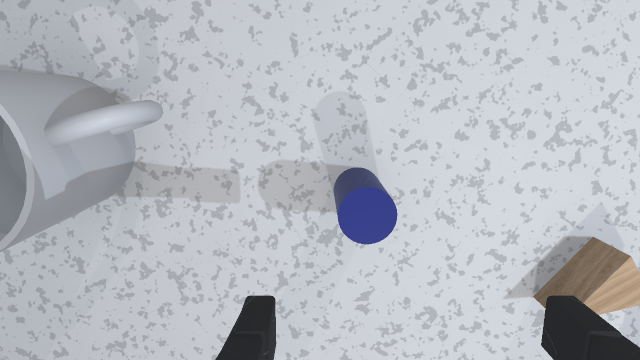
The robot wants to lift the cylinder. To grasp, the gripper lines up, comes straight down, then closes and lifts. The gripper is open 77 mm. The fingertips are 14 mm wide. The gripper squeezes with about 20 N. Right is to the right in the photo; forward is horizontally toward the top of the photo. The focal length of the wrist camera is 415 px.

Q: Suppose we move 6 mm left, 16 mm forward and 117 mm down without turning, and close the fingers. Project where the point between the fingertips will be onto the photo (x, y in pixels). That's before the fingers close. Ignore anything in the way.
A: (355, 182)

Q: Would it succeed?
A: Yes
